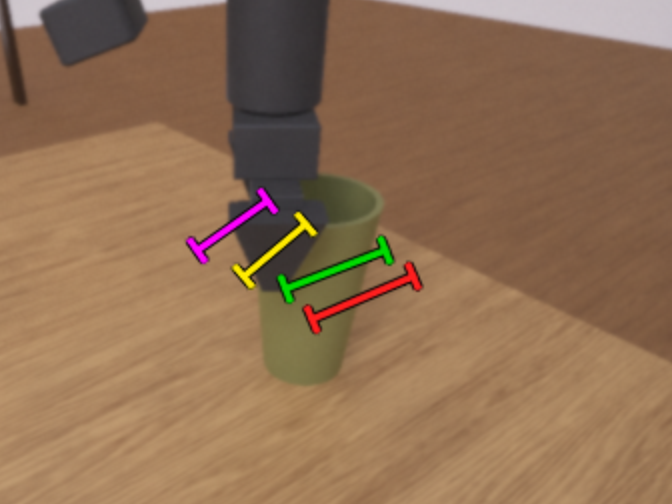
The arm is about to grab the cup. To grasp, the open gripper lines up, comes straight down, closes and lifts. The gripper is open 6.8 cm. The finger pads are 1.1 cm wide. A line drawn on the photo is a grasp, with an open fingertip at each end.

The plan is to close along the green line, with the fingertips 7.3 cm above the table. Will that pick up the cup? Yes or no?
Yes
